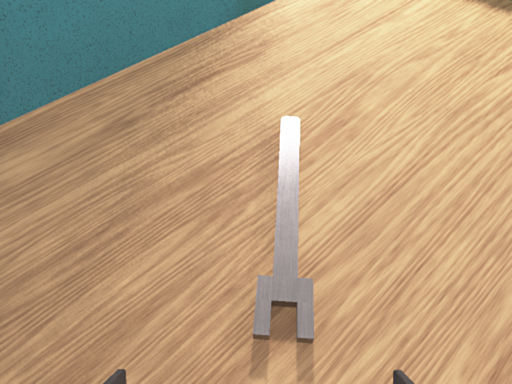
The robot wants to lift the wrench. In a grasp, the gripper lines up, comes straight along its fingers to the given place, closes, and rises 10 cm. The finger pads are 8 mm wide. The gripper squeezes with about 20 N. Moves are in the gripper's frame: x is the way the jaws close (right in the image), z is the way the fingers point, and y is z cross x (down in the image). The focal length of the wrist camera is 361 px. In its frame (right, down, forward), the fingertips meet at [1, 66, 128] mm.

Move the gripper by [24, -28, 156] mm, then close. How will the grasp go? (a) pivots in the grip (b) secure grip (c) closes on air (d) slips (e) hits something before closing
b

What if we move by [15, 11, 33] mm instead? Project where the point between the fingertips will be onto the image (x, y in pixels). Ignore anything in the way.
[292, 355]

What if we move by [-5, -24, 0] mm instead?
[242, 312]

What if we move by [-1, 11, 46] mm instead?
[258, 339]
